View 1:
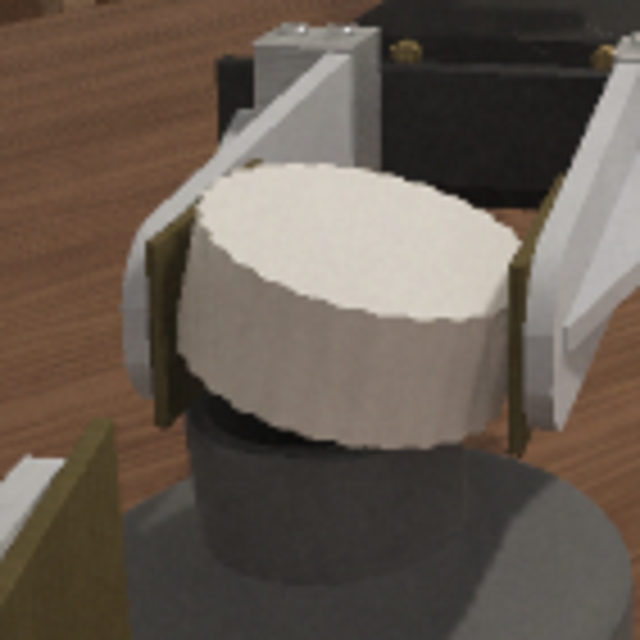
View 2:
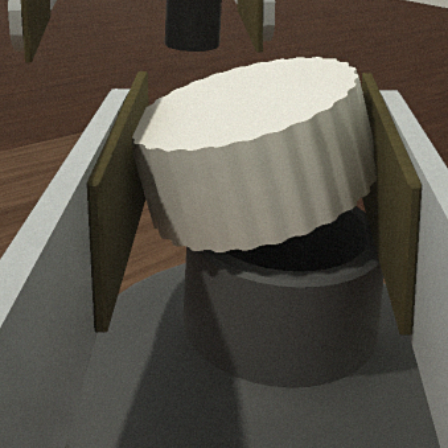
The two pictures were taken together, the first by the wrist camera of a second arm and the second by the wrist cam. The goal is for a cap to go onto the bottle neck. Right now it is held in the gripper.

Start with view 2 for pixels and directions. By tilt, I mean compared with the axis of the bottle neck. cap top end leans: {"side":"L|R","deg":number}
{"side":"L","deg":17}

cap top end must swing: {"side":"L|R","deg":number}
{"side":"R","deg":17}

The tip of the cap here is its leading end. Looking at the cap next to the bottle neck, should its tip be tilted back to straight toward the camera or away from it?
Its tip should be tilted back toward the camera.

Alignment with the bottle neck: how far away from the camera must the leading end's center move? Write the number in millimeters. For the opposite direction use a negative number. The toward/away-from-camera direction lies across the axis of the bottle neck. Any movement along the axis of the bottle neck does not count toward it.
-2.1

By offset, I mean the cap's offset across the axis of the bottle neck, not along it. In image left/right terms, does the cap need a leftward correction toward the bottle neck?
No

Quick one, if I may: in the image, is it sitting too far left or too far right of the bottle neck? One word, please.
left
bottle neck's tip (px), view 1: (319, 394)
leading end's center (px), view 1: (342, 358)
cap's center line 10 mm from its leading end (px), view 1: (359, 280)
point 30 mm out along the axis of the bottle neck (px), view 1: (293, 150)
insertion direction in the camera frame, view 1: [0.06, 0.94, 0.33]
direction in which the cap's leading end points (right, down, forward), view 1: [-0.24, 0.91, 0.35]
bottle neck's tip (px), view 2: (286, 226)
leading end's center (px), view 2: (265, 185)
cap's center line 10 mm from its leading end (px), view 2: (250, 129)
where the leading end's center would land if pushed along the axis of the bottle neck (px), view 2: (262, 218)
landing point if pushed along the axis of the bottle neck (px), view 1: (346, 404)

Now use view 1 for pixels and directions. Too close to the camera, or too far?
Too close.

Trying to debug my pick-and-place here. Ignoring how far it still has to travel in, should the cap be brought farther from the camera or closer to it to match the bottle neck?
Farther

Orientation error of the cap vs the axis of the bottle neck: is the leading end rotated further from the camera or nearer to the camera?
further
